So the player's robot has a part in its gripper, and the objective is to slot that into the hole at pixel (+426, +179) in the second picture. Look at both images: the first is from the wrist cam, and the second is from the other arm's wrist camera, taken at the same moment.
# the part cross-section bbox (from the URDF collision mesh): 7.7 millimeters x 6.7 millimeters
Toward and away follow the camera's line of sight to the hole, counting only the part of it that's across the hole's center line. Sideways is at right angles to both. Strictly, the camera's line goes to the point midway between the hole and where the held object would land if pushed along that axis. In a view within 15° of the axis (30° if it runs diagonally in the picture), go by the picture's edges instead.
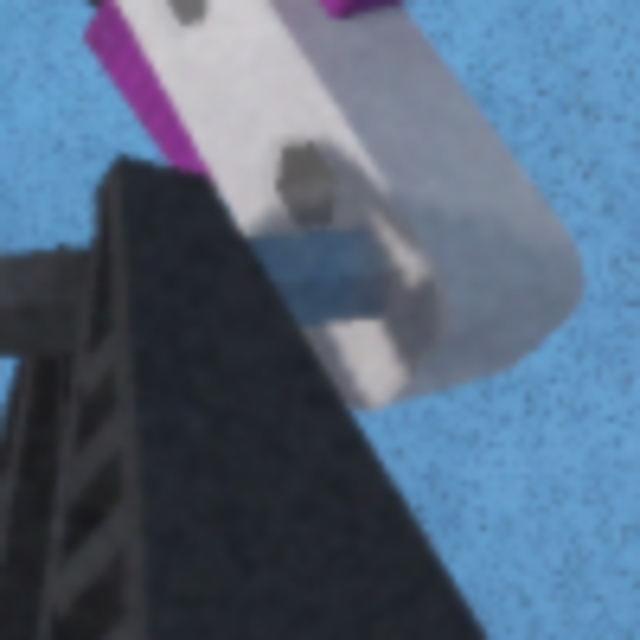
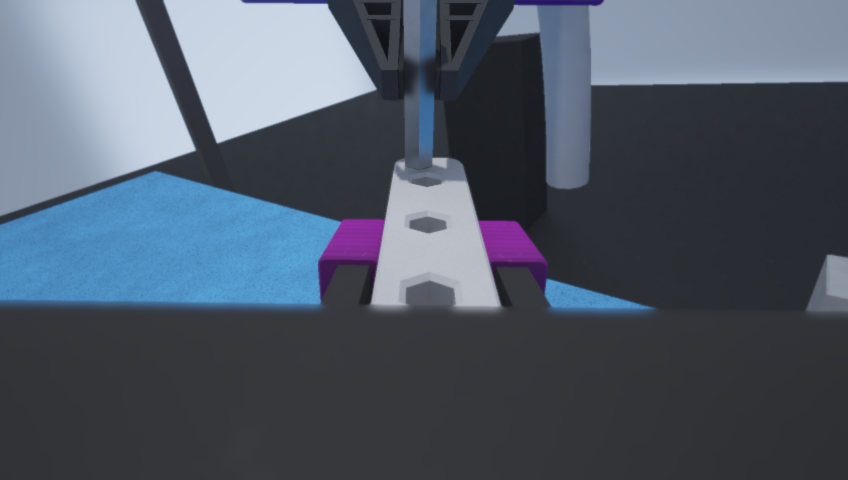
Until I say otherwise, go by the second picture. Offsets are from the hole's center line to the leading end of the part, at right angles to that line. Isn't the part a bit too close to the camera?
No
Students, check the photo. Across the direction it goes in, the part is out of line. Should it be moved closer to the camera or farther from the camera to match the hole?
Closer
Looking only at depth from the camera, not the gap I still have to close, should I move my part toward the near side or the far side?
Toward the near side.
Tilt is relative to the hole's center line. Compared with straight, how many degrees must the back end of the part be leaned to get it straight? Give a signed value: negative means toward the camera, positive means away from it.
+6°
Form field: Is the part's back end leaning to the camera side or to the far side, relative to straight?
The back end leans 6° to the camera side.
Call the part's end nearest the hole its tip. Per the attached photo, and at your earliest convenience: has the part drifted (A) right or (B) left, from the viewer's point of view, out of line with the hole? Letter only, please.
B
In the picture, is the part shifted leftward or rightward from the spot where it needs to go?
It's shifted leftward.
